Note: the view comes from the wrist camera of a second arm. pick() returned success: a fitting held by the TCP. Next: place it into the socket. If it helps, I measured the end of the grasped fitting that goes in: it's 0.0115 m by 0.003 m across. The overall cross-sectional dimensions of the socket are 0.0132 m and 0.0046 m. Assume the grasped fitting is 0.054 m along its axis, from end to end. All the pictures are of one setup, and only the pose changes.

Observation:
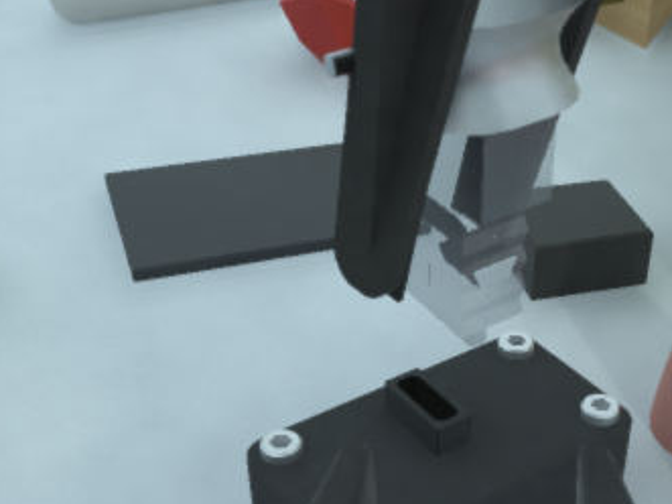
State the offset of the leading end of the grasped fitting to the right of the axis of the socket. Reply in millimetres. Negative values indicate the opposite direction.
4.6
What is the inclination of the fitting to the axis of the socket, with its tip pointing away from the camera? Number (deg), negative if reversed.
4
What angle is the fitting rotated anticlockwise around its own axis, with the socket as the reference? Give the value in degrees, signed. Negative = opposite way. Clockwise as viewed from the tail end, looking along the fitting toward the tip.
-1
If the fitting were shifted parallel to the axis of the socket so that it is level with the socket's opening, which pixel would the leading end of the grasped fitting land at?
(454, 422)

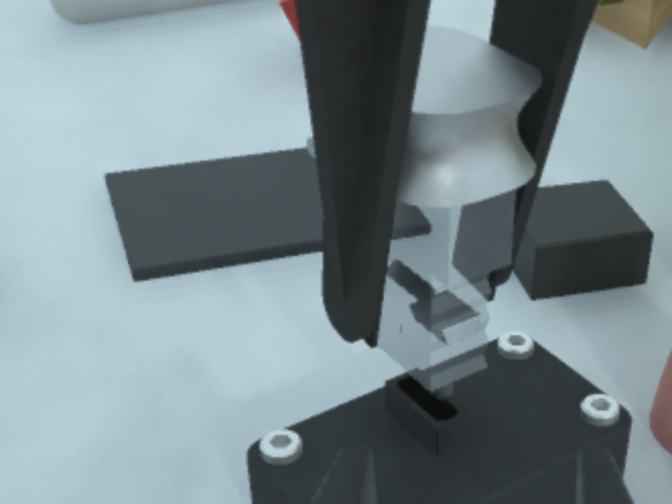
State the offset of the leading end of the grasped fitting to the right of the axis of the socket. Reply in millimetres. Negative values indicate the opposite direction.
0.0
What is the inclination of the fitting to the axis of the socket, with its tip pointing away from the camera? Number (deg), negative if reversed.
0
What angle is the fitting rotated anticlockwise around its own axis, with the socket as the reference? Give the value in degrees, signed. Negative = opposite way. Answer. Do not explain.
0
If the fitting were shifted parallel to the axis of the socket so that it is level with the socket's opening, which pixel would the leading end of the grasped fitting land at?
(427, 397)

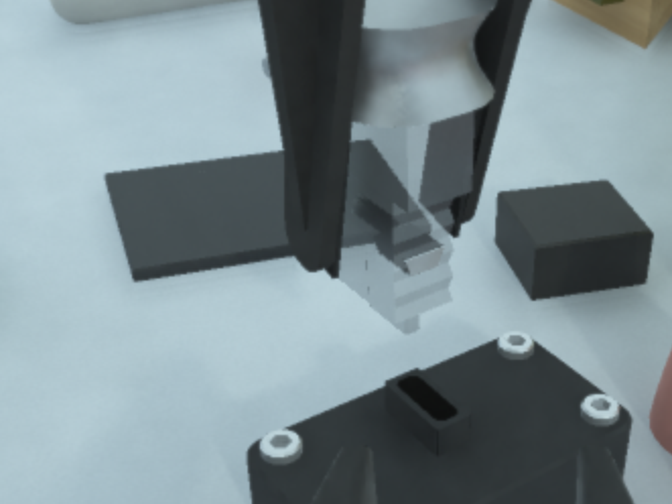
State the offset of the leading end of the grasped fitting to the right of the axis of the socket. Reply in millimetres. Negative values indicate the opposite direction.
-5.5
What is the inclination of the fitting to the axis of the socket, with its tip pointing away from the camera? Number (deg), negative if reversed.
0
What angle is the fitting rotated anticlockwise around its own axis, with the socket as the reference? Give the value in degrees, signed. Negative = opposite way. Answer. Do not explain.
1
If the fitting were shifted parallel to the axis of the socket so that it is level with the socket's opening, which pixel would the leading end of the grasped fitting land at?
(394, 372)

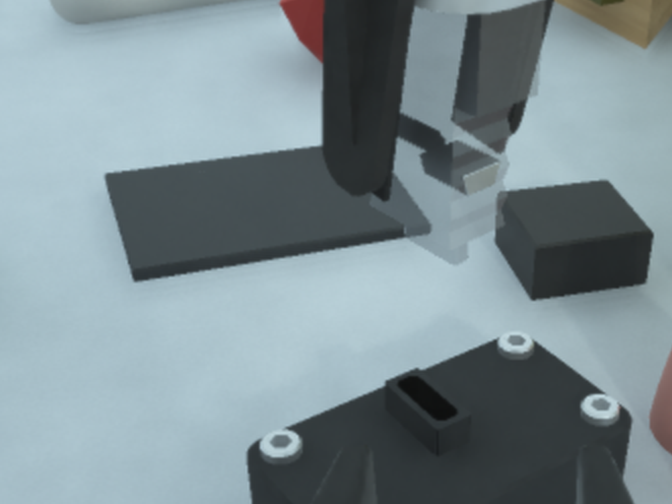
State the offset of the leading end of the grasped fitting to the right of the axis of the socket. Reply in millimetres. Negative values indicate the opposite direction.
1.0
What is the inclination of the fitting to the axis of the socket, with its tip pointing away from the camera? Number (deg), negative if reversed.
0
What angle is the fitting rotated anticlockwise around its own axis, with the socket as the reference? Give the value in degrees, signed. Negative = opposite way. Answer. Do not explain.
7
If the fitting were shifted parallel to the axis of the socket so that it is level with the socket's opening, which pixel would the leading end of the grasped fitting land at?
(433, 403)

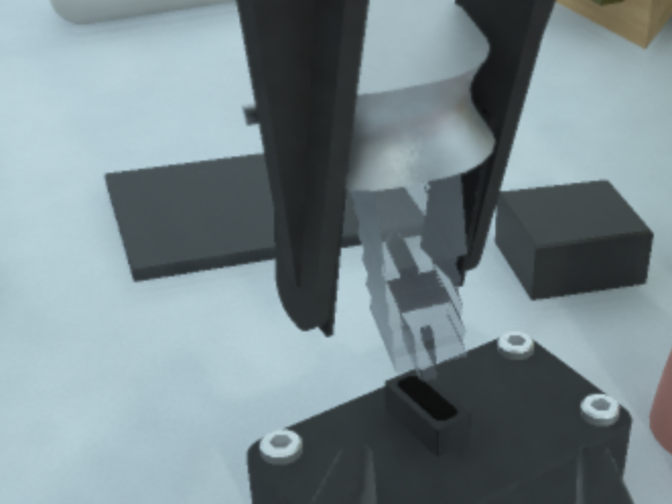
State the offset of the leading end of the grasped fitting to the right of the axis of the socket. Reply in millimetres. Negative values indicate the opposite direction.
-1.1
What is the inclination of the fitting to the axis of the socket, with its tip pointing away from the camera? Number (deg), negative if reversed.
3
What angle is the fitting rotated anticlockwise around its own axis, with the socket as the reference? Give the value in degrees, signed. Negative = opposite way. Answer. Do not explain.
-20
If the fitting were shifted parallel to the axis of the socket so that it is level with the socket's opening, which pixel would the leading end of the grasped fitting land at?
(420, 406)

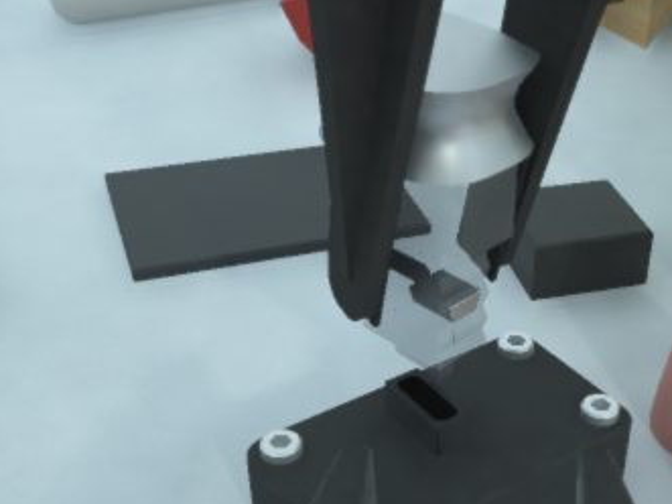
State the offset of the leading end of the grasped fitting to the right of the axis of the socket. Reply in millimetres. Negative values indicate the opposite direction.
-0.6
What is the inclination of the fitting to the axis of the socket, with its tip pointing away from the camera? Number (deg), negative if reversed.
0
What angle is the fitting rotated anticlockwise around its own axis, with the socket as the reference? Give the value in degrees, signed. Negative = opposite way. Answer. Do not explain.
11
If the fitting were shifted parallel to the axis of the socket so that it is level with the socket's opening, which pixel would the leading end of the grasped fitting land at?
(423, 385)

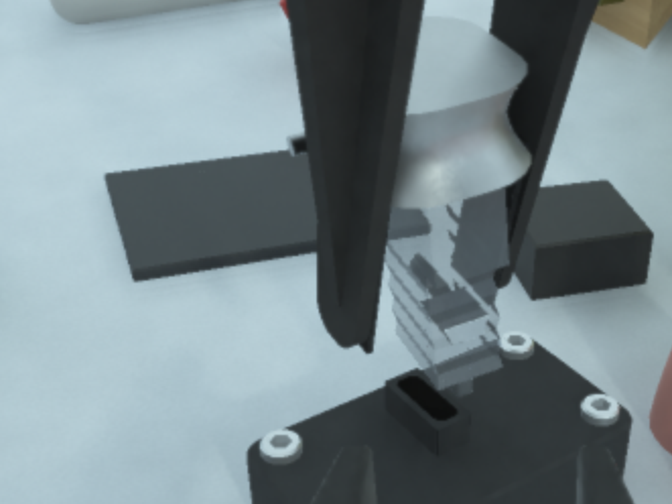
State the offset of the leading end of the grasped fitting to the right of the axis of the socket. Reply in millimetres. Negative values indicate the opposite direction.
3.8
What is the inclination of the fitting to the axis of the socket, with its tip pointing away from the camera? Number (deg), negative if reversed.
2
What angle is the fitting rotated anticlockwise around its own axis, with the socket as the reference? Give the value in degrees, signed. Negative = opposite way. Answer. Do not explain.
-12
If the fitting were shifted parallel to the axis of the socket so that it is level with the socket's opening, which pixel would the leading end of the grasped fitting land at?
(450, 403)

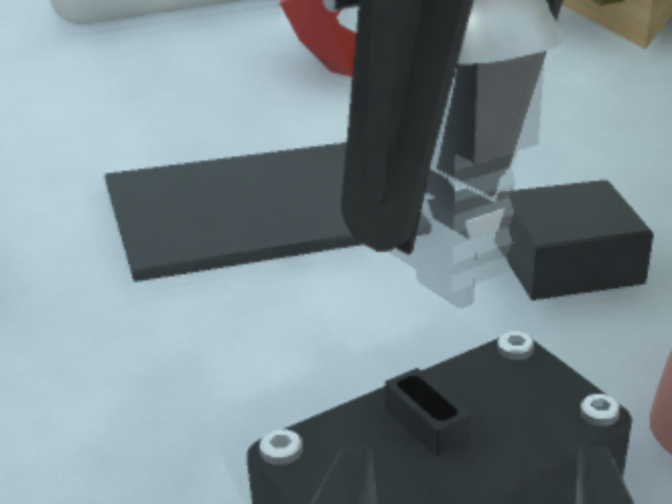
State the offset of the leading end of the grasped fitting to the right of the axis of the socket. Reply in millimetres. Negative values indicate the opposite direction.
2.5
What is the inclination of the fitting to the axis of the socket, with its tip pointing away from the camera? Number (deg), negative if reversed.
-4
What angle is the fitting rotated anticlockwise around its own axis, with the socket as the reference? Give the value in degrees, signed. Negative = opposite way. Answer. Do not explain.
2
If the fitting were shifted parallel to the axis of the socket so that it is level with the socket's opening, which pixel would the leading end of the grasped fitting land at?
(442, 402)
